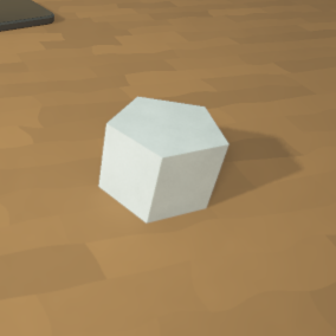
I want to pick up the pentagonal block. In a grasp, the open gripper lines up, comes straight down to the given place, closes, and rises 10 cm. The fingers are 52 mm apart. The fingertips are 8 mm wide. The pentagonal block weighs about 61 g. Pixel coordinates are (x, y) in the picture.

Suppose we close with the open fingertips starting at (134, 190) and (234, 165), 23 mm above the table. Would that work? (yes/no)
yes
